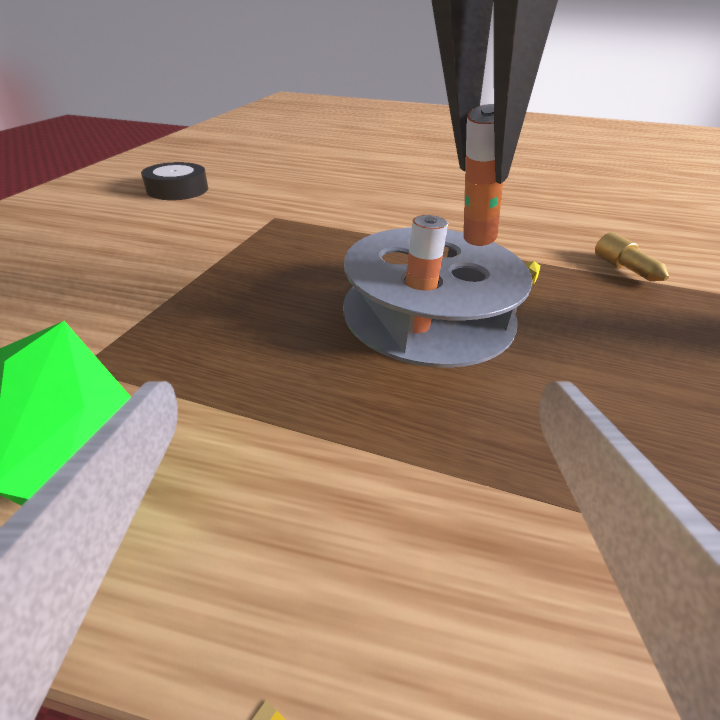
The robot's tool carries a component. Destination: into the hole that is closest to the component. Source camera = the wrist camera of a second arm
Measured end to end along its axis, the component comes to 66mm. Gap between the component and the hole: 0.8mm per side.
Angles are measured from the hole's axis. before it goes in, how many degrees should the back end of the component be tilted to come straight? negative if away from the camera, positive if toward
-15.9°
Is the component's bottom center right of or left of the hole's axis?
Right
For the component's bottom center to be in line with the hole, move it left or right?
Left
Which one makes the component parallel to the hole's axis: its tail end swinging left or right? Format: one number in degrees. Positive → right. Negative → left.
7.4
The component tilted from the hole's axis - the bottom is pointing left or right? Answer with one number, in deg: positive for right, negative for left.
7.4
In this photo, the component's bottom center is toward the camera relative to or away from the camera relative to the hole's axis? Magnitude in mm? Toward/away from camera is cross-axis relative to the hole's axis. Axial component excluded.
1.5 mm away
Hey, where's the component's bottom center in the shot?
(480,235)
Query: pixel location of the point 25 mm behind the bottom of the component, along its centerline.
(483,195)
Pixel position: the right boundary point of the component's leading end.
(497,236)
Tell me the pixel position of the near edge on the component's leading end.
(478,246)
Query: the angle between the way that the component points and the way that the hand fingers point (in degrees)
0.0
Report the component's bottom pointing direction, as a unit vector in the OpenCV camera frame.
[0.17, 0.60, 0.78]
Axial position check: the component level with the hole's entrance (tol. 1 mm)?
No
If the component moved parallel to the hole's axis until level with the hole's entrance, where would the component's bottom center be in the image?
(472,270)
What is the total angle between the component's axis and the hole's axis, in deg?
17.5
